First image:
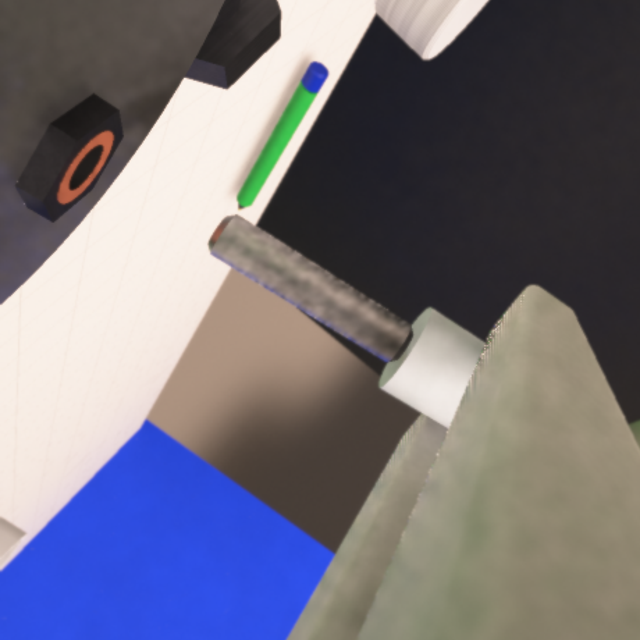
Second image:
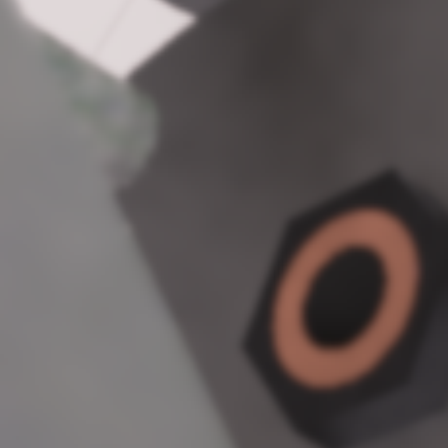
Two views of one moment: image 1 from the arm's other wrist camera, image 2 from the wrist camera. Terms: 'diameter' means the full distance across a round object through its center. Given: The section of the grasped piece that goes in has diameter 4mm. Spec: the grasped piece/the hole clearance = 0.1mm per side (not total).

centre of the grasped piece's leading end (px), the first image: (217,230)
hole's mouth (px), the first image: (85,167)
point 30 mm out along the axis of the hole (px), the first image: (419,372)
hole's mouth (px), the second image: (344,297)
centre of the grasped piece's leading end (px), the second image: (129,151)
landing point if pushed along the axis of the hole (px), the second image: (324,273)
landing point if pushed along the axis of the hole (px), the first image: (98,156)
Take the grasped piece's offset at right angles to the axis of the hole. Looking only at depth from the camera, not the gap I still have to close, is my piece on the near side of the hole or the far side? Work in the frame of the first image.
It's on the far side.
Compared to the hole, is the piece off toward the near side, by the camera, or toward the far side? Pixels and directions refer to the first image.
Toward the far side, 1.1 mm.
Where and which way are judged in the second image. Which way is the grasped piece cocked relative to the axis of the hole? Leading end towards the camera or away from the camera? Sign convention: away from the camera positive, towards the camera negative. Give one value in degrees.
0
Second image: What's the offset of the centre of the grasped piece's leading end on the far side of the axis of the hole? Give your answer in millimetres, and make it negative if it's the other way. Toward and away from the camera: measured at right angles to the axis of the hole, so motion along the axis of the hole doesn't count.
1.6
